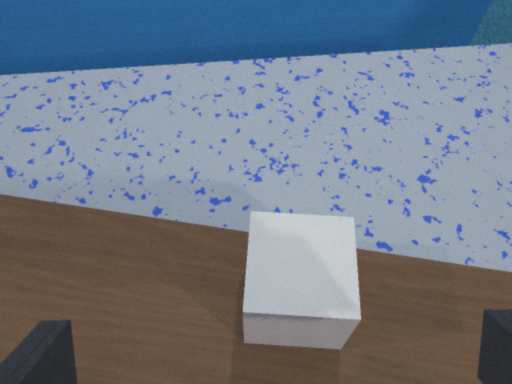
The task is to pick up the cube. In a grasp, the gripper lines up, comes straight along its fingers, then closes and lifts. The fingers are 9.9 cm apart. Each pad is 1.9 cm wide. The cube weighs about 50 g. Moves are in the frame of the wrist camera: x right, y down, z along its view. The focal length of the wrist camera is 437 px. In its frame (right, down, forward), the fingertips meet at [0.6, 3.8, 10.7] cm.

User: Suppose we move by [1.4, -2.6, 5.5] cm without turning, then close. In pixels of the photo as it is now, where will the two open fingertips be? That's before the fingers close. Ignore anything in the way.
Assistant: [174, 228] and [441, 222]

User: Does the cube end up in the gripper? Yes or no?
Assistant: Yes

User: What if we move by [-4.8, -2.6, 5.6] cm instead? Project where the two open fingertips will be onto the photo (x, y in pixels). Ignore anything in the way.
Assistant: [9, 226] and [276, 221]
